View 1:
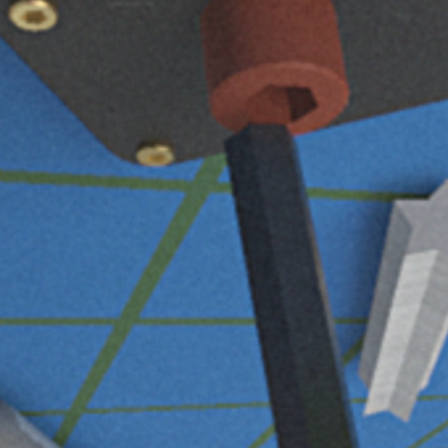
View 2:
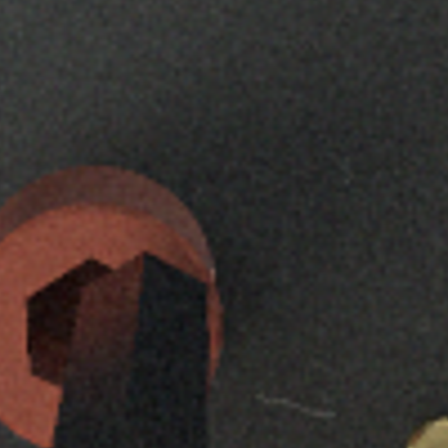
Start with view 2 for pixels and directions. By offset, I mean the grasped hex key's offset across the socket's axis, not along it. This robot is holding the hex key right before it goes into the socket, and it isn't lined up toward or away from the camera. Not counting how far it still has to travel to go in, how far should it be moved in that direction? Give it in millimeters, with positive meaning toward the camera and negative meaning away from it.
-1.1 mm

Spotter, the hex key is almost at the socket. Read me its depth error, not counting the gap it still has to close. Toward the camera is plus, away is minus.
+1.1 mm

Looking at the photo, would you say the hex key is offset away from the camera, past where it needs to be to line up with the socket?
No

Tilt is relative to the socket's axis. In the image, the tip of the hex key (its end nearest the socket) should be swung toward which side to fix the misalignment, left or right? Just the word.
left

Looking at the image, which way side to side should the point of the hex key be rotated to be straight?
Left

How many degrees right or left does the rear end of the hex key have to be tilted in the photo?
2.9° right.

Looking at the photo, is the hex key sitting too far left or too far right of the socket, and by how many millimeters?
Too far right, 2.8 mm
